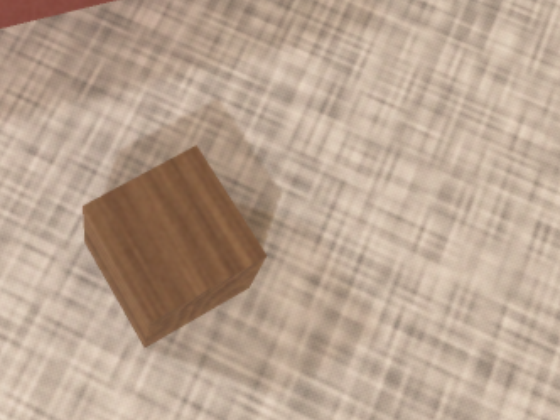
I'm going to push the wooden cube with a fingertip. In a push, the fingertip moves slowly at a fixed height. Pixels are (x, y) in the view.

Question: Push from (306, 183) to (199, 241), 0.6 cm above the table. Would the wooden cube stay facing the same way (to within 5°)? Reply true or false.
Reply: true
